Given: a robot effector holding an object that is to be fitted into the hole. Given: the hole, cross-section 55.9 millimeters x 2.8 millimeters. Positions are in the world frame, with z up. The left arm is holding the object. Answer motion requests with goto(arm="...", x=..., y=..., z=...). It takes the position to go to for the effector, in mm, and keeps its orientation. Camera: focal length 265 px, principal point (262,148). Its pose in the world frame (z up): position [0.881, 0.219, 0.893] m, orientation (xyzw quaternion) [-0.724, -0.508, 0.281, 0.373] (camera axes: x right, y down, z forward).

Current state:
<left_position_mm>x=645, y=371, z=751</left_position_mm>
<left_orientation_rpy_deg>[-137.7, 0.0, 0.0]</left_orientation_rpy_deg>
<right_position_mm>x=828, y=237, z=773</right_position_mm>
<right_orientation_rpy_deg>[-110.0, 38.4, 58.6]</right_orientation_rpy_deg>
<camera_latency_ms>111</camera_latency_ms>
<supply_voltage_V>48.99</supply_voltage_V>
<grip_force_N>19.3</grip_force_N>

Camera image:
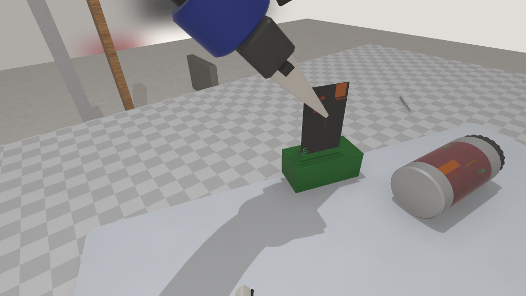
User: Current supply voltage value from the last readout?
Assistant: 48.99 V
